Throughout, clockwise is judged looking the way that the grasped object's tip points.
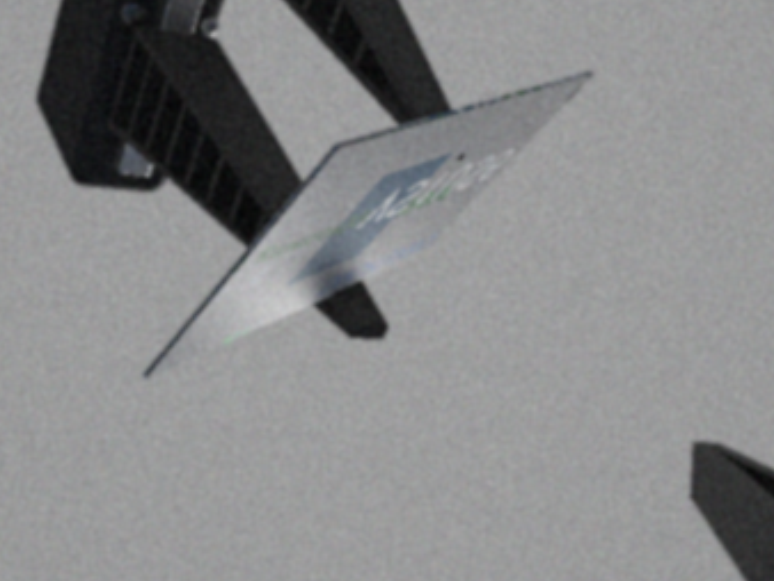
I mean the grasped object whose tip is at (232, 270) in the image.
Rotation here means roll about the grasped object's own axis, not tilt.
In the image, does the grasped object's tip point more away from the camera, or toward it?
toward
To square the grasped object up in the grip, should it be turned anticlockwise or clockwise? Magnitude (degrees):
clockwise, 18°
